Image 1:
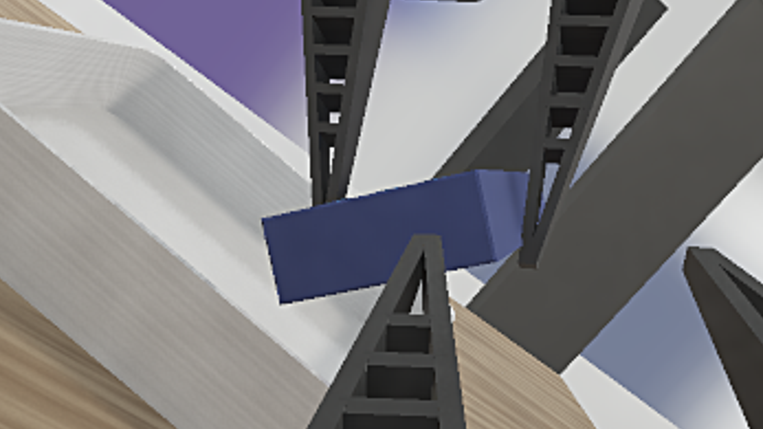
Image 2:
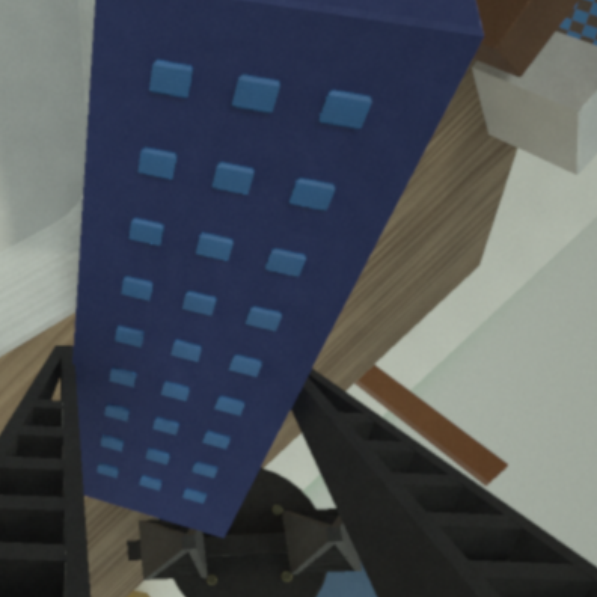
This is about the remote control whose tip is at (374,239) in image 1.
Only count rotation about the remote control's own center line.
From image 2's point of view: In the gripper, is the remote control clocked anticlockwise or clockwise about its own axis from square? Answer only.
clockwise

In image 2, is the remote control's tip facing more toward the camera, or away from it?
away

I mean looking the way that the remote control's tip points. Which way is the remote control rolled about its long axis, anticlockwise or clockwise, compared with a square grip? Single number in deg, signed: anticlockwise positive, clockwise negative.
-17.0
